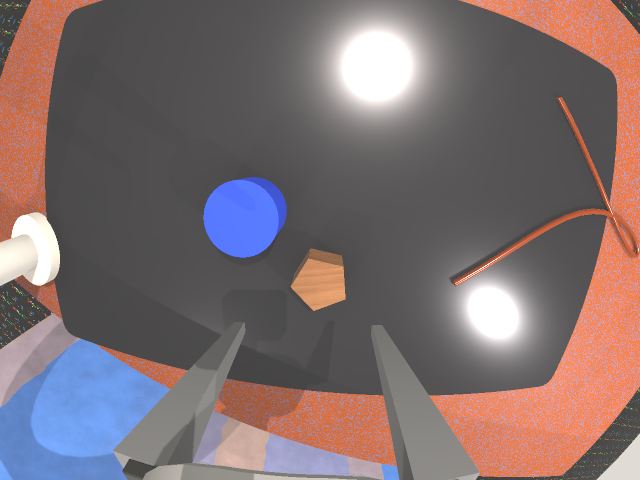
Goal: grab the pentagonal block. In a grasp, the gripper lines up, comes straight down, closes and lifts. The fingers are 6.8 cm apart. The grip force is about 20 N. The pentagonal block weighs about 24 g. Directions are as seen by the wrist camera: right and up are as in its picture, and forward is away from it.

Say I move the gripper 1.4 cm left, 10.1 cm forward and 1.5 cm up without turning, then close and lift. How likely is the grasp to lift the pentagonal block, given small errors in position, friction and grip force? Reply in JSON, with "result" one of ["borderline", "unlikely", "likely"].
{"result": "unlikely"}

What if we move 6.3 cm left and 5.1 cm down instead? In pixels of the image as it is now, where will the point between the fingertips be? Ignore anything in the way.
(204, 403)

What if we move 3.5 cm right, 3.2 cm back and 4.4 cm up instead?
(387, 247)

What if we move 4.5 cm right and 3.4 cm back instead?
(406, 348)

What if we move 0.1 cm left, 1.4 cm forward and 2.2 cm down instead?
(306, 358)

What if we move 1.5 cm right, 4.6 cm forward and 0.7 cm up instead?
(332, 299)

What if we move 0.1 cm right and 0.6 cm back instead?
(308, 332)

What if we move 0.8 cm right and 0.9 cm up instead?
(322, 313)
